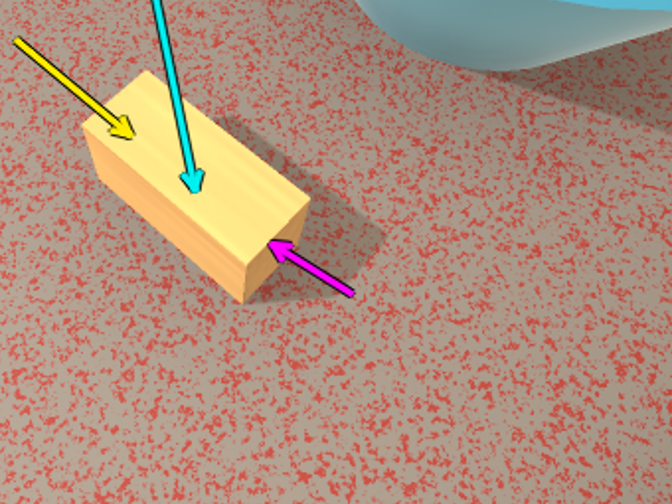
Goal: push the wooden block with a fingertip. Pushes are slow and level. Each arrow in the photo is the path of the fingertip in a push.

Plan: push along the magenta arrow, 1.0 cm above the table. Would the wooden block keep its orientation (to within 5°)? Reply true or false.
true
